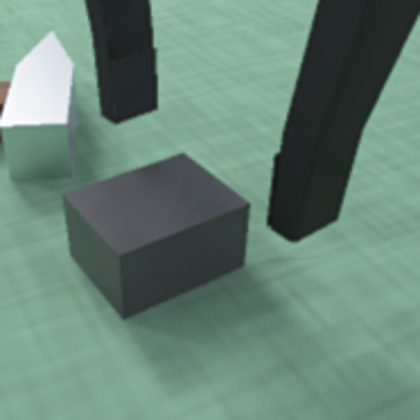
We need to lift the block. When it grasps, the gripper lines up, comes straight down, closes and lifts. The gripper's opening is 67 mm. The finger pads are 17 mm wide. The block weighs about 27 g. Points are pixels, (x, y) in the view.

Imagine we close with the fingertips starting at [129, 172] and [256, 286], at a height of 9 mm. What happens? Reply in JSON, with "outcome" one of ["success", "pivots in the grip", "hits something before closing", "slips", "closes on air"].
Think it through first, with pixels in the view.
Way in: clear.
The fingers overlap it by 14 mm from their tips.
Width at the pads: 31 mm
Once gripped, the pads press on it head-on.
Weight: about 27 g
Center of mass: [155, 230], 11 mm horizontally from the middle of where it's gripped
The pads can hold that.
Answer: {"outcome": "success"}
